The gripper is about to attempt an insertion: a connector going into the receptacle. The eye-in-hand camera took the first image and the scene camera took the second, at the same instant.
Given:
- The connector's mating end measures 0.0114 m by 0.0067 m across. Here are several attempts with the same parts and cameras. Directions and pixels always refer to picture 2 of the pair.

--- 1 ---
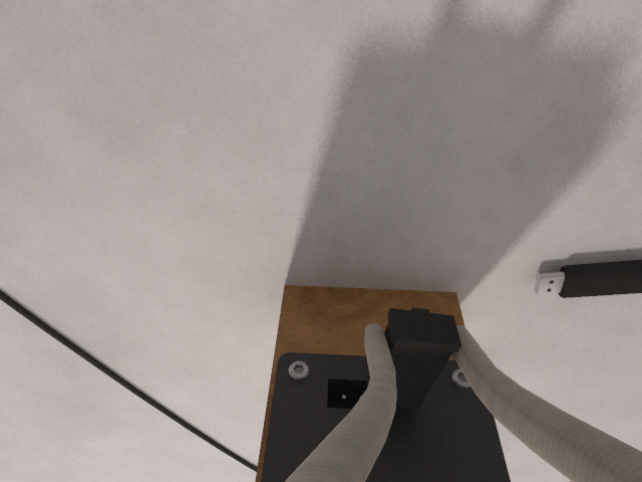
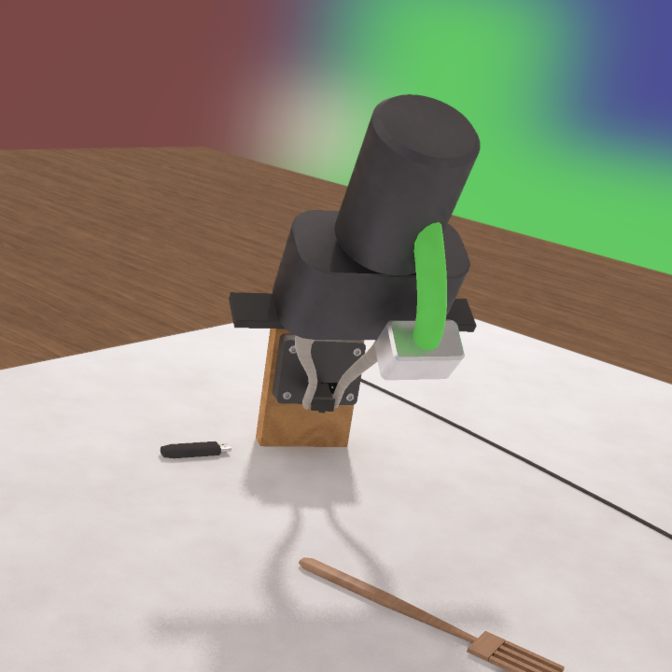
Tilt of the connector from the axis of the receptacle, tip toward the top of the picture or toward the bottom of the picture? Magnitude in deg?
0°
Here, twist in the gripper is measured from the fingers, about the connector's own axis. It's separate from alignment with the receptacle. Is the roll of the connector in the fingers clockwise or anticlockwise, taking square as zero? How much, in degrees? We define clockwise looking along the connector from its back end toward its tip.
0°
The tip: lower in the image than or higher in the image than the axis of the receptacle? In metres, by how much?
Higher, 0.002 m

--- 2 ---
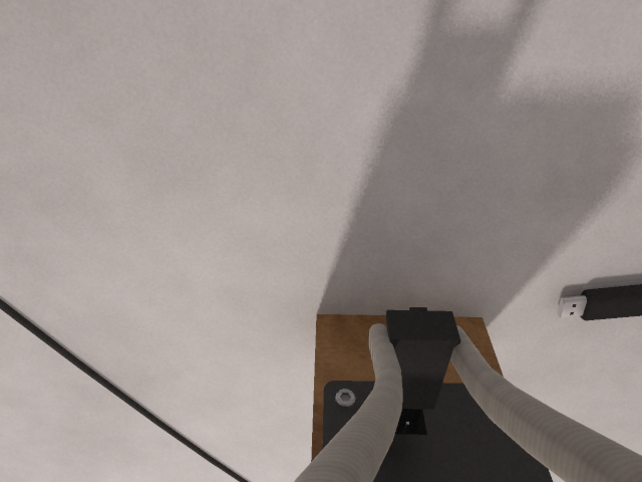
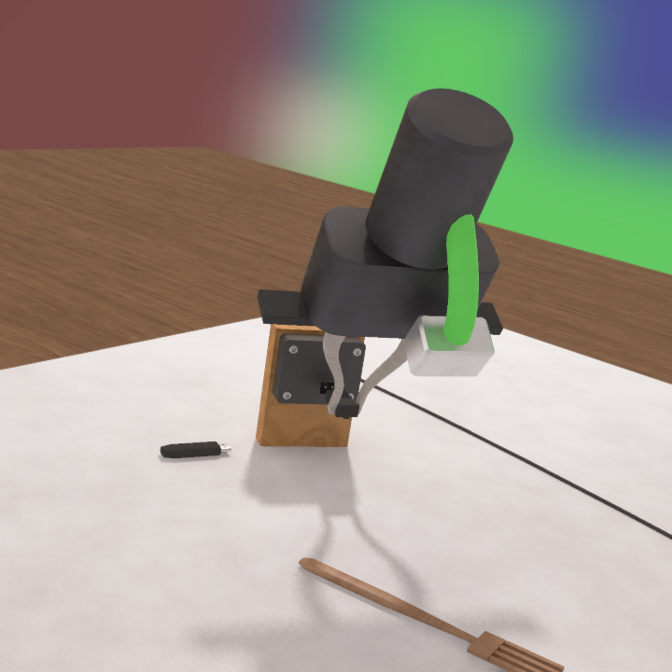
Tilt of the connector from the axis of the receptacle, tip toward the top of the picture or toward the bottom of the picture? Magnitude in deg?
0°
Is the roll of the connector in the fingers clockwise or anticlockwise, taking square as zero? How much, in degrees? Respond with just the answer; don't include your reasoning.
0°
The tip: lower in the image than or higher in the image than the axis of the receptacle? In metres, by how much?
0.000 m
